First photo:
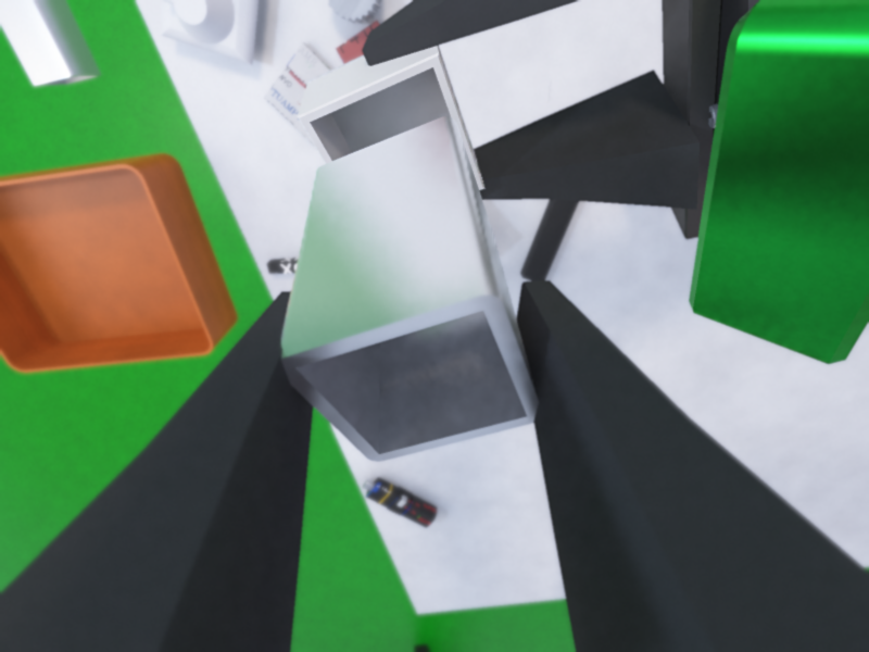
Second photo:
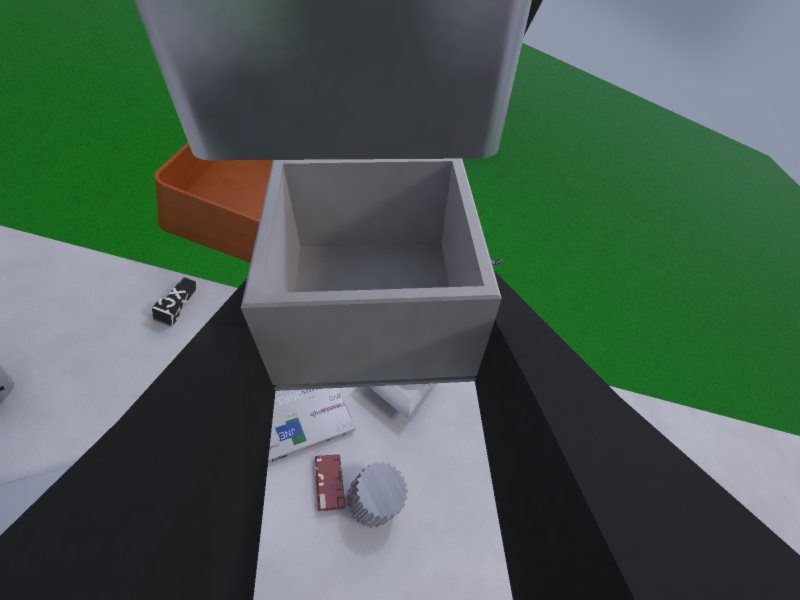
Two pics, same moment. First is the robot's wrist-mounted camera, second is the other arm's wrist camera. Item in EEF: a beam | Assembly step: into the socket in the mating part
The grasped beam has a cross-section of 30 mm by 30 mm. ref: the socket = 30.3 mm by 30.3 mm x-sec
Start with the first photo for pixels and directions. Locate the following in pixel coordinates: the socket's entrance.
[397, 155]
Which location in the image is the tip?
[409, 205]
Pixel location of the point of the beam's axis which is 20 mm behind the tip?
[413, 263]
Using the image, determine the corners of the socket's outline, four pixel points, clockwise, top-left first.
[309, 122], [433, 67], [475, 185], [369, 225]
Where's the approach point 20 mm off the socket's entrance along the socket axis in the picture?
[399, 199]
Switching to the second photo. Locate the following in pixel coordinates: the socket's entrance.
[370, 216]
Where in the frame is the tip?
[350, 87]
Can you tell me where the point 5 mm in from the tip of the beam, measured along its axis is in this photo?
[347, 40]
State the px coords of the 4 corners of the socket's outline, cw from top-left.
[283, 163], [452, 161], [484, 286], [258, 293]
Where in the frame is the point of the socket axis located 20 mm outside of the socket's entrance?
[366, 86]
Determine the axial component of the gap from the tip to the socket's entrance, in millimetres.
21
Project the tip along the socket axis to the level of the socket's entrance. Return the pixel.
[359, 223]
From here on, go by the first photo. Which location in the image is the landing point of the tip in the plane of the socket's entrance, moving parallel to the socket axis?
[406, 159]
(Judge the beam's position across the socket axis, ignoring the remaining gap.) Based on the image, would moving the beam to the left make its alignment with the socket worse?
No
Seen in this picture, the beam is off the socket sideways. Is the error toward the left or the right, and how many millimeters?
Toward the right, 2 mm
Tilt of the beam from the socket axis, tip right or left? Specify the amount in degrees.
0 degrees
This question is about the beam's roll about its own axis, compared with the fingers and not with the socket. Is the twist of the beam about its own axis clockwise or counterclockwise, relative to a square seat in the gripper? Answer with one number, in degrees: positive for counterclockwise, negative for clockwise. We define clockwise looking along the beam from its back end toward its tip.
20
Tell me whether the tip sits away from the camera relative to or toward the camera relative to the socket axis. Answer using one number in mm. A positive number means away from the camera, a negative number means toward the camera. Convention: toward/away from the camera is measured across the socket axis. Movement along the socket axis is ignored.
1
